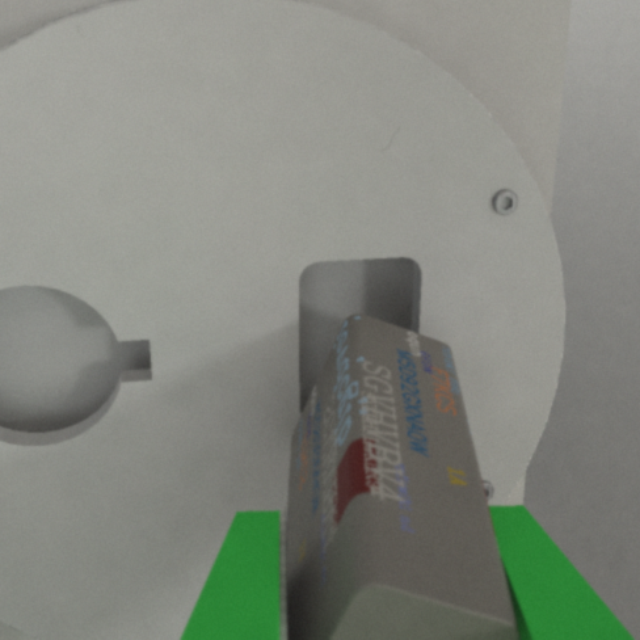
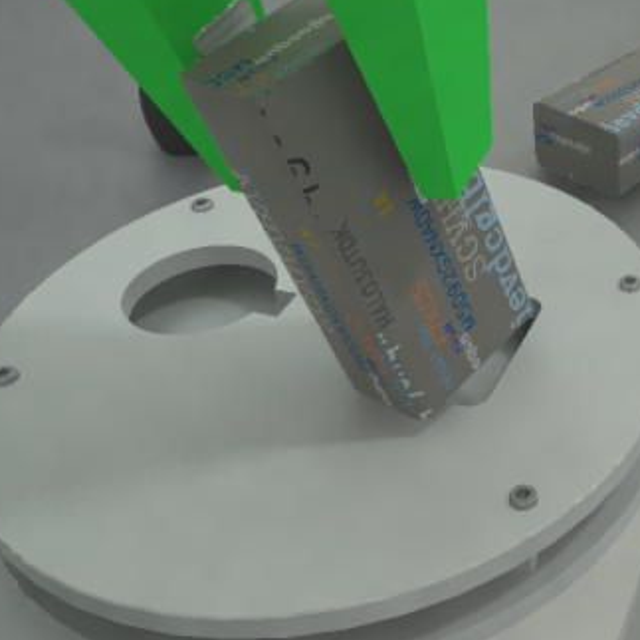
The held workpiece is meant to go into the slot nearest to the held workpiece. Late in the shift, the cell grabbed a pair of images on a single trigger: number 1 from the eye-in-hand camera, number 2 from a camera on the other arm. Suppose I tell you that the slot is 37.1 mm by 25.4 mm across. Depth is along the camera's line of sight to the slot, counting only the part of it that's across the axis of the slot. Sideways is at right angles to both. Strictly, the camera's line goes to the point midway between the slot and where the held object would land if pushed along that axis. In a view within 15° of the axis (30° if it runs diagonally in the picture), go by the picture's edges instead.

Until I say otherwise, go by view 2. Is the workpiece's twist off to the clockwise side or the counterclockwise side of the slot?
clockwise
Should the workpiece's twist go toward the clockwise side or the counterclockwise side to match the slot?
counterclockwise
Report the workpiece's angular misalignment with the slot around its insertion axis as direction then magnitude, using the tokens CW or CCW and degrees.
CW 20
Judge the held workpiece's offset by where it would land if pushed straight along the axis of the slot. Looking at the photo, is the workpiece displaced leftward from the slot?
Yes
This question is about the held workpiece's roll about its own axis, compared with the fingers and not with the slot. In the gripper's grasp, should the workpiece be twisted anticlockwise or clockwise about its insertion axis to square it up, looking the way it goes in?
Anticlockwise
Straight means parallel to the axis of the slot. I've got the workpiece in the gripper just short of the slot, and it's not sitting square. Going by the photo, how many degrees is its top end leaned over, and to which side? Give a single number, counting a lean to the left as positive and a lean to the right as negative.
13°
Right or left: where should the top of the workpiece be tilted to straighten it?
right
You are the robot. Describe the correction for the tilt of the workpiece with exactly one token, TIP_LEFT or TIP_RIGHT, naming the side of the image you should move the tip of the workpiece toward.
TIP_LEFT
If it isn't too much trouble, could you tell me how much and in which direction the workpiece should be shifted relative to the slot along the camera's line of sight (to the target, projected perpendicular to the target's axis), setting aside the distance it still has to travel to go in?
8.5 mm away from the camera
